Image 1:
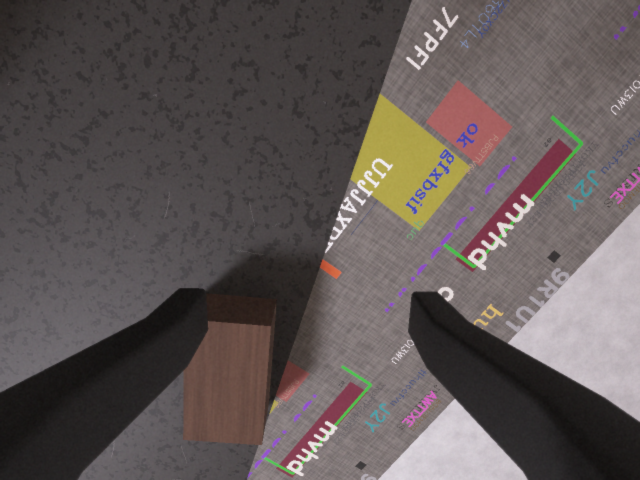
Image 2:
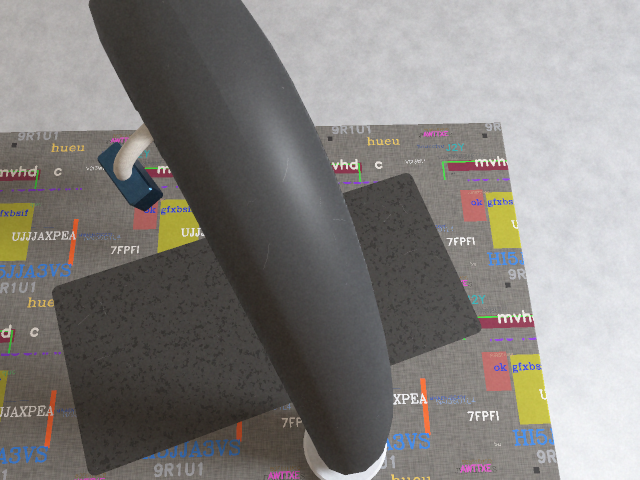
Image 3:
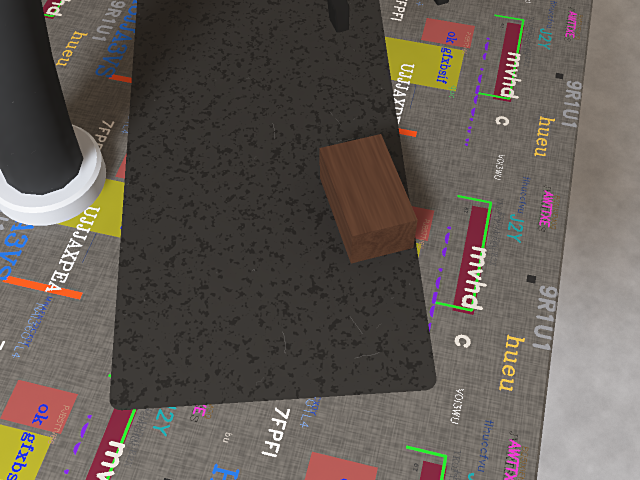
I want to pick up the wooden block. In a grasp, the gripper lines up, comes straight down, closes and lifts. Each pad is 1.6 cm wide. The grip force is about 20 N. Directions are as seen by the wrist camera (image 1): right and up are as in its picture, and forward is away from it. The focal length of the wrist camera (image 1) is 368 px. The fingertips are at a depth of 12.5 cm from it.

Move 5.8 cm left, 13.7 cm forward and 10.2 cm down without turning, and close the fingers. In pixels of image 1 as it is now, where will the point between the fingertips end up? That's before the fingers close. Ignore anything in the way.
(233, 417)

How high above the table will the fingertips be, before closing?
0.8 cm

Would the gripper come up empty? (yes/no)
yes

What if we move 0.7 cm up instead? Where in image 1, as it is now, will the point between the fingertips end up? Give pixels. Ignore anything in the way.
(309, 292)

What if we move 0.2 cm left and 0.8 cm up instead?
(304, 288)

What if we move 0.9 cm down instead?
(309, 339)

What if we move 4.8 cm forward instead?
(312, 292)
